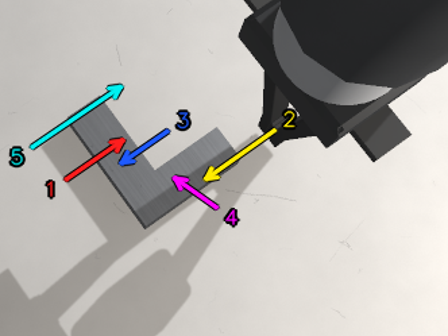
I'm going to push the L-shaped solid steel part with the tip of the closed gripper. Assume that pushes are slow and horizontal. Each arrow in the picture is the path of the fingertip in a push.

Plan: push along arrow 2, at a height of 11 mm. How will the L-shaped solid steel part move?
It slides, and turns clockwise by about 15° (seen from above).
